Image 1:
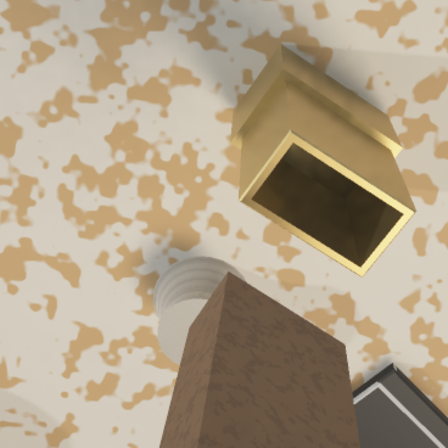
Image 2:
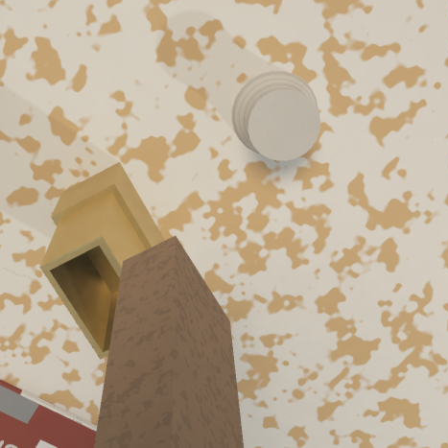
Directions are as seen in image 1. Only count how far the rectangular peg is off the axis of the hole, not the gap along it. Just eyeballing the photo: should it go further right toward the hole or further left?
It should go further right.

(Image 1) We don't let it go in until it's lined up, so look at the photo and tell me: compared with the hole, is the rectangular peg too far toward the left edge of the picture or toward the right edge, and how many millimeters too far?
Toward the left edge, 13.9 mm

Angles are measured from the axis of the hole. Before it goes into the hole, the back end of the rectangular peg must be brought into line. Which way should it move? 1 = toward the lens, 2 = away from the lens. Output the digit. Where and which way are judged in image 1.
2

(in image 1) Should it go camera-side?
Yes.
